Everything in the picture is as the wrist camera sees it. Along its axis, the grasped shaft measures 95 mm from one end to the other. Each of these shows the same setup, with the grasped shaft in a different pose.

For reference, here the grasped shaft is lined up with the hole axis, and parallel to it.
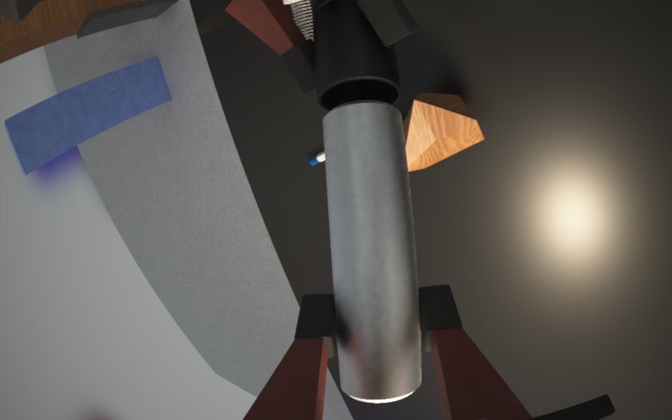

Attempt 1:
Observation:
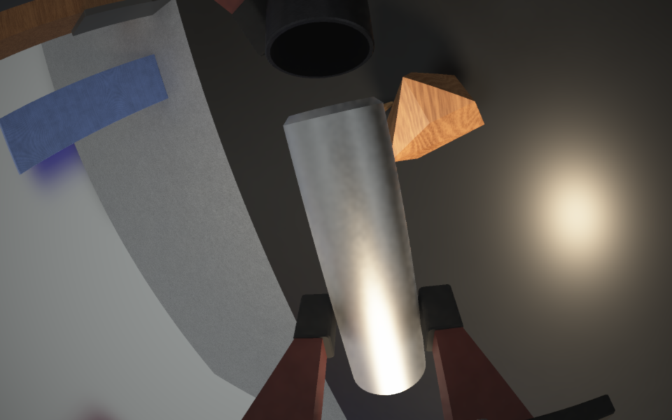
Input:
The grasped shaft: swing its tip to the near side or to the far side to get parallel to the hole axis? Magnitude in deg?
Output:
Far side, 24 deg
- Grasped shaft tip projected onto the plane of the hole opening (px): (327, 57)
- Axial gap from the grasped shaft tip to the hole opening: 16.0 mm

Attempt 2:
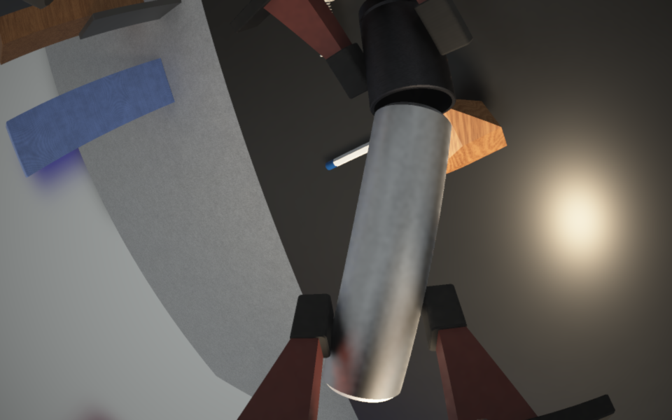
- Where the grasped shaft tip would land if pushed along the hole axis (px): (412, 109)
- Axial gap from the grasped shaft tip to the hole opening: 3.3 mm

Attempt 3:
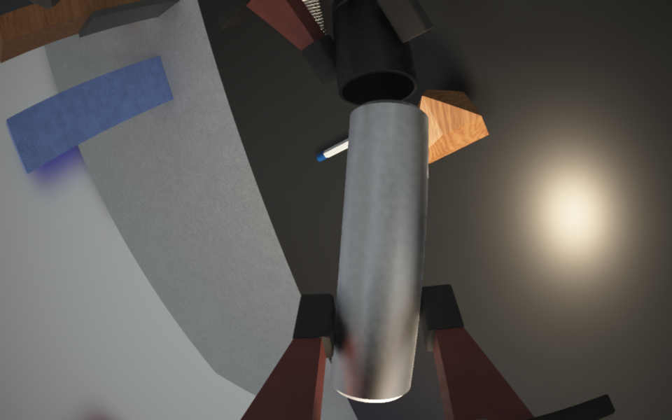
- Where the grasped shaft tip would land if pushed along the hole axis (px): (385, 82)
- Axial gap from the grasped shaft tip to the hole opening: 12.9 mm

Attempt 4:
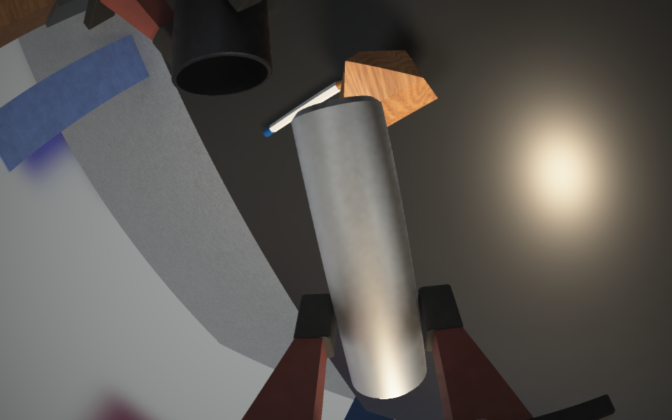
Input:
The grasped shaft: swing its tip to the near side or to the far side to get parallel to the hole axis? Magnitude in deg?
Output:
Far side, 8 deg
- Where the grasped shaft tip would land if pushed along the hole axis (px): (329, 68)
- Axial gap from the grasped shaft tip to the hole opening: 12.9 mm

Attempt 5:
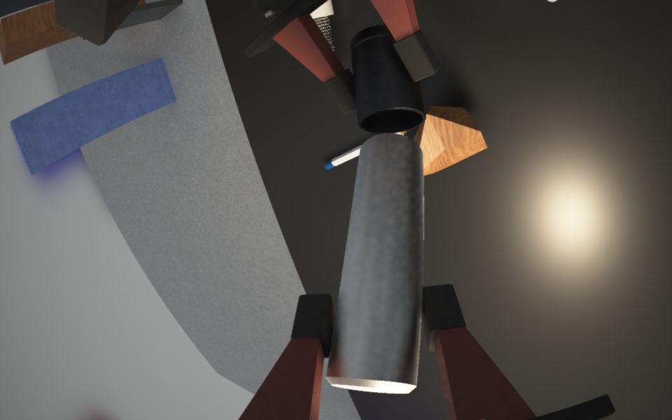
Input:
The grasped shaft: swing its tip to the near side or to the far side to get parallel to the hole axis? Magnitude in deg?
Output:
Near side, 28 deg
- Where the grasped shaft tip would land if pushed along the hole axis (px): (387, 122)
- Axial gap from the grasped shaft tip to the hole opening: 14.2 mm

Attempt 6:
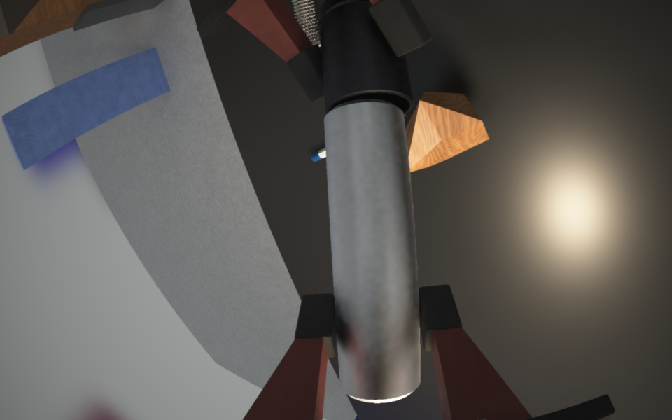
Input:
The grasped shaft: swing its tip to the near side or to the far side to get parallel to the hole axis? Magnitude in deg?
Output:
Near side, 1 deg
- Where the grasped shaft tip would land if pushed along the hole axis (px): (363, 111)
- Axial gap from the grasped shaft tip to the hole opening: 0.7 mm
